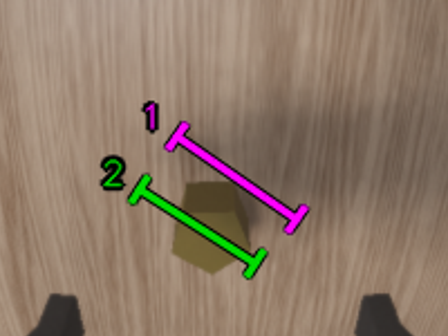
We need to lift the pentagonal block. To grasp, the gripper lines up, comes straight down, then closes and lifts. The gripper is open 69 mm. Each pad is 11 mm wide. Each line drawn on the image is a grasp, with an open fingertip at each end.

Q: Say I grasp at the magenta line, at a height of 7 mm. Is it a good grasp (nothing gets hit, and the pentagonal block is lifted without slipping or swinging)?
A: No
